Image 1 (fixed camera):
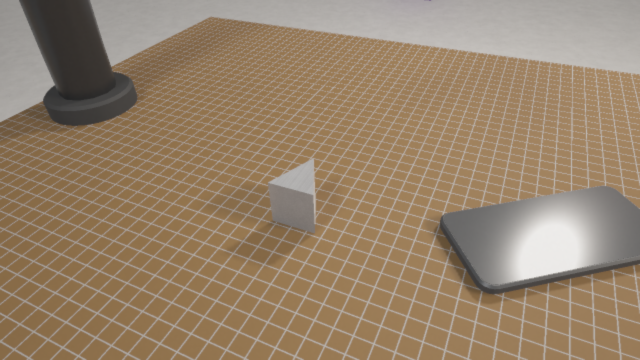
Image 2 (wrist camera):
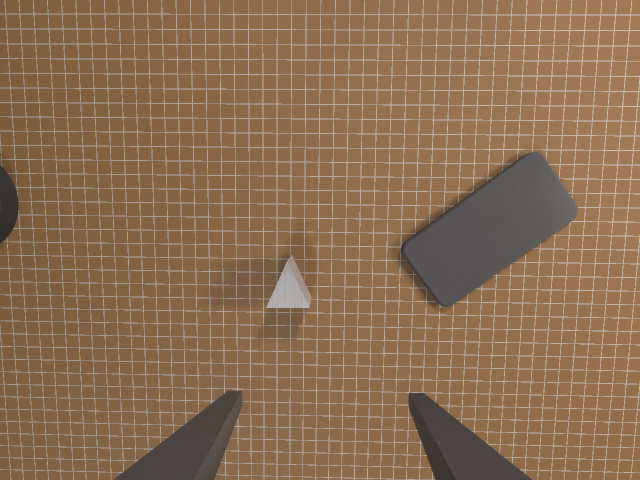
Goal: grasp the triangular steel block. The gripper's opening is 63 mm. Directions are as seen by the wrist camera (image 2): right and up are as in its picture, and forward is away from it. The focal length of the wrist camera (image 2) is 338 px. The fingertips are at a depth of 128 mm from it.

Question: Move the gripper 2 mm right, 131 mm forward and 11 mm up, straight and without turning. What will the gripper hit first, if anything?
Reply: Nothing

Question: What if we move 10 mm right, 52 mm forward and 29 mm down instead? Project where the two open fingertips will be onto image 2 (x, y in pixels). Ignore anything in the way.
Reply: (283, 406) and (402, 408)

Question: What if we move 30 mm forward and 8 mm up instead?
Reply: (257, 349) and (391, 351)

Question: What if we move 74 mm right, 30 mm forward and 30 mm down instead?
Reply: (413, 431) and (549, 433)
